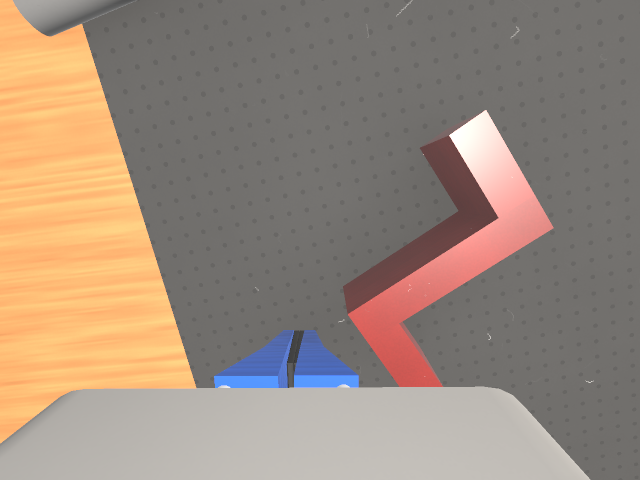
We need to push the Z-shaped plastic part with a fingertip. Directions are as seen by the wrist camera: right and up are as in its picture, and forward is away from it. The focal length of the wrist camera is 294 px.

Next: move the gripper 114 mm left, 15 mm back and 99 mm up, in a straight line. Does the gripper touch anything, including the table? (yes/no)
no

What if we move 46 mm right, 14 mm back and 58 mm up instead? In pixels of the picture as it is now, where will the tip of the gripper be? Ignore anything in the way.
[410, 214]

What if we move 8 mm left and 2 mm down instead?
[282, 350]

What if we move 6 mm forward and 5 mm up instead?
[300, 330]
